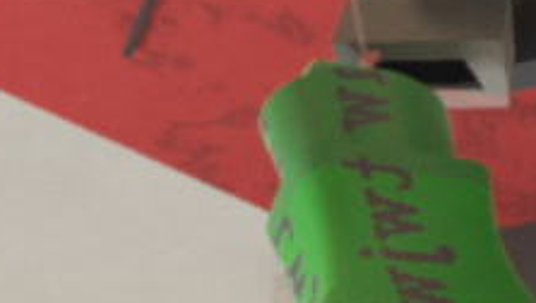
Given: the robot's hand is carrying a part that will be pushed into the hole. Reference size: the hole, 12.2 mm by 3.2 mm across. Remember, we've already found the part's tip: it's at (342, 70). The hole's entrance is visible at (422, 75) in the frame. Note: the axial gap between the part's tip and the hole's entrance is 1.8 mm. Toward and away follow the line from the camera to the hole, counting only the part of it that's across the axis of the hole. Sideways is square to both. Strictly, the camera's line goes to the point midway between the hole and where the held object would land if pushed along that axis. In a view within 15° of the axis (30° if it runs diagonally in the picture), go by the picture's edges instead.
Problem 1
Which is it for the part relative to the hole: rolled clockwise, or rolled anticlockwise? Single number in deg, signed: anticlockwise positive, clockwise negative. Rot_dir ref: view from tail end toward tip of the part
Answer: -26

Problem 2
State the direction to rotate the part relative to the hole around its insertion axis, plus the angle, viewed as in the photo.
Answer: counterclockwise, 26°

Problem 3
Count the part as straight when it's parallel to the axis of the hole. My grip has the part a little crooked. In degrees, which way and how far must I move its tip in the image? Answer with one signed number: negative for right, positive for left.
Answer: -19°

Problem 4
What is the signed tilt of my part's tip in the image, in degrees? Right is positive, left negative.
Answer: -19°

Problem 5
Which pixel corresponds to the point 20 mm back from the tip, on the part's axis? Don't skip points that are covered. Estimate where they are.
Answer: (376, 185)

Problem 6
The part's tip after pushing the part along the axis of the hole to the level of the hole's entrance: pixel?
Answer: (345, 61)

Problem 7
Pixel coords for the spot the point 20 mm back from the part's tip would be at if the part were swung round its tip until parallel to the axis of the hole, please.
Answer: (303, 189)
